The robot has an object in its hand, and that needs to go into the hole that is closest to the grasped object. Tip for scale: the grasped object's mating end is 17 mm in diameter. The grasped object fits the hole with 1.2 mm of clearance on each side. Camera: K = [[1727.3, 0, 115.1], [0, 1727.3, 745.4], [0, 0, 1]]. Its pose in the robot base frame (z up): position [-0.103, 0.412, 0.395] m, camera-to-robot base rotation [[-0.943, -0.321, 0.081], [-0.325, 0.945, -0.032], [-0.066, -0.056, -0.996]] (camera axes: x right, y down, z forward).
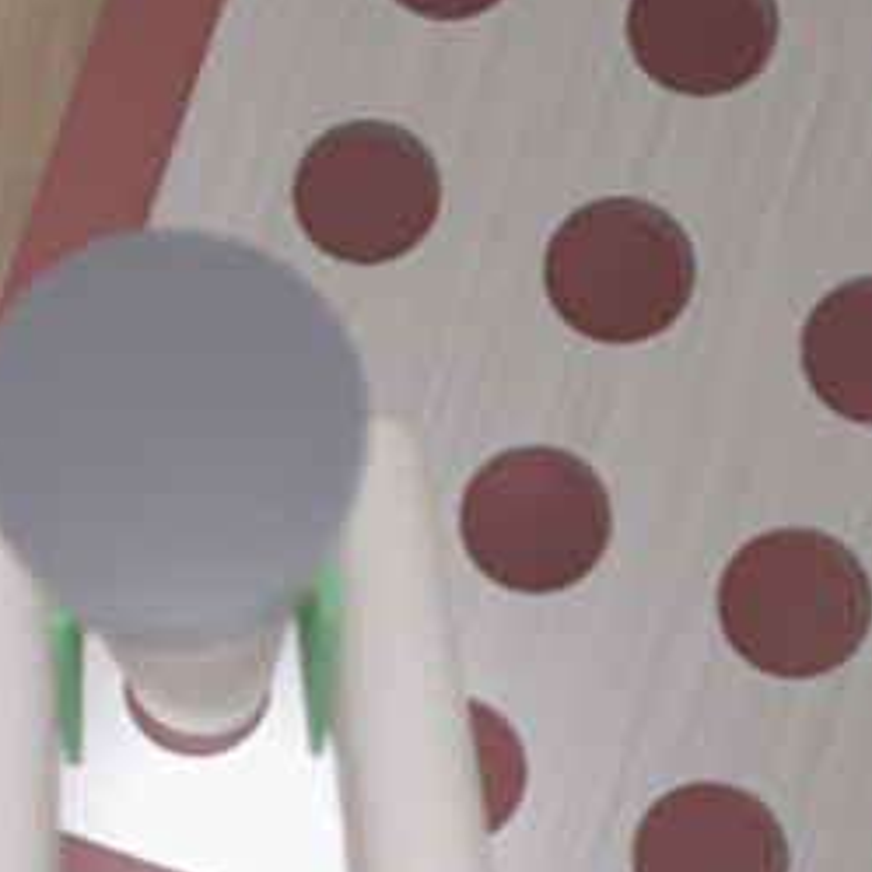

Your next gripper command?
Move the object 1.0 mm to the left. Then push it straight in.
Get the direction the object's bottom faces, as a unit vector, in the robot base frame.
[0.00, 0.00, -1.00]
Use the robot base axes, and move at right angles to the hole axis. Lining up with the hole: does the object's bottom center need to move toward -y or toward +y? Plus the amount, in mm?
+y, 1.0 mm
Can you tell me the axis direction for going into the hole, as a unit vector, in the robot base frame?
[0.00, 0.00, -1.00]
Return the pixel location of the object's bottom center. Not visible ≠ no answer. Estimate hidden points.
(202, 660)
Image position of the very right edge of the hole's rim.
(273, 684)
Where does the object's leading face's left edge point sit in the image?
(135, 661)
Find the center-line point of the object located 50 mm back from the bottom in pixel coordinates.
(192, 598)
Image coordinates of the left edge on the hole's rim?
(122, 685)
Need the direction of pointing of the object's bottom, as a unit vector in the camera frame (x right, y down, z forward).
[0.07, 0.06, 1.00]
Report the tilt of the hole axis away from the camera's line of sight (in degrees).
5 degrees
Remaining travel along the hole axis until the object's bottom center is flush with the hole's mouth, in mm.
Unclear from nearly end-on: about 7 to 30 mm. A look from the side would help.
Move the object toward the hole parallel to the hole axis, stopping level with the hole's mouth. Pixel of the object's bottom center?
(205, 679)
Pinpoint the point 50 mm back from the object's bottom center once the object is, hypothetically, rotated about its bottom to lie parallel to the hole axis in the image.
(192, 598)
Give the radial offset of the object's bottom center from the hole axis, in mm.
1.2 mm
